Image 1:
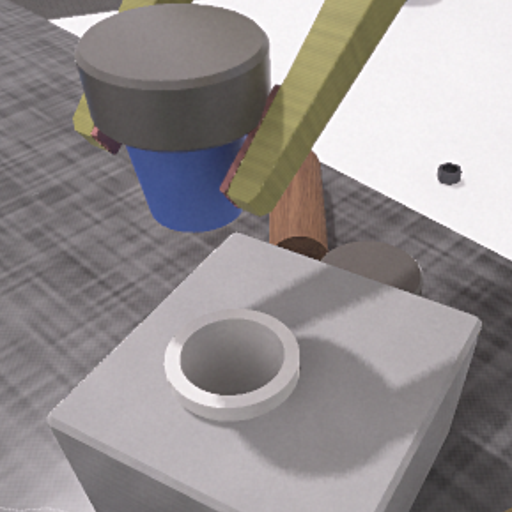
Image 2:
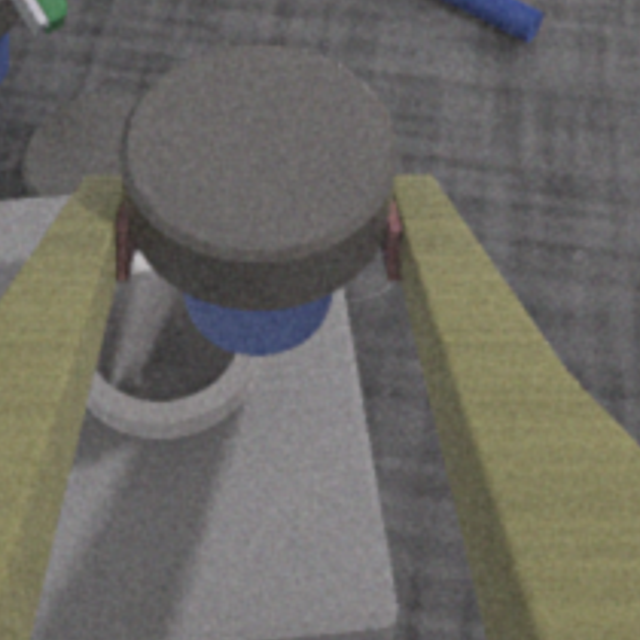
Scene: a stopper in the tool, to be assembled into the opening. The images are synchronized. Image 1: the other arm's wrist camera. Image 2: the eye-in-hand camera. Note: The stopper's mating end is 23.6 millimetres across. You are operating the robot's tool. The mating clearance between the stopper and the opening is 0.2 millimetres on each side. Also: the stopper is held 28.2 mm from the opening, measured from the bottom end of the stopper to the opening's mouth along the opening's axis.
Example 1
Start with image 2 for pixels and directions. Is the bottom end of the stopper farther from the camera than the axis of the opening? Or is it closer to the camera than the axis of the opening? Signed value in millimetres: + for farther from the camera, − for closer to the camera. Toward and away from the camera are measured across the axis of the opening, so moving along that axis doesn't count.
-11.8
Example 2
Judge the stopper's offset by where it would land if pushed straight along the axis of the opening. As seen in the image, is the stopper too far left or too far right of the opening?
Too far right
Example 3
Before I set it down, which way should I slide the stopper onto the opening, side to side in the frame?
Left
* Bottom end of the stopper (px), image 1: (197, 203)
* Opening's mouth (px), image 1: (232, 355)
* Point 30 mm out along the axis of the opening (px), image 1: (218, 248)
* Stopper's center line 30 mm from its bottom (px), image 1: (174, 53)
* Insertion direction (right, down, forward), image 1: [-0.01, 0.62, 0.79]
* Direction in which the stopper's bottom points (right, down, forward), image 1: [-0.01, 0.62, 0.79]
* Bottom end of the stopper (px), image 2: (258, 291)
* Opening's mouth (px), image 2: (163, 332)
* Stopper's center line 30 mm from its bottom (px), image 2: (258, 153)
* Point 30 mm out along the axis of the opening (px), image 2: (152, 218)
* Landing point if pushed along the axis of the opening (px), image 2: (258, 395)
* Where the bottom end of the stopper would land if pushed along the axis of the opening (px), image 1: (213, 303)
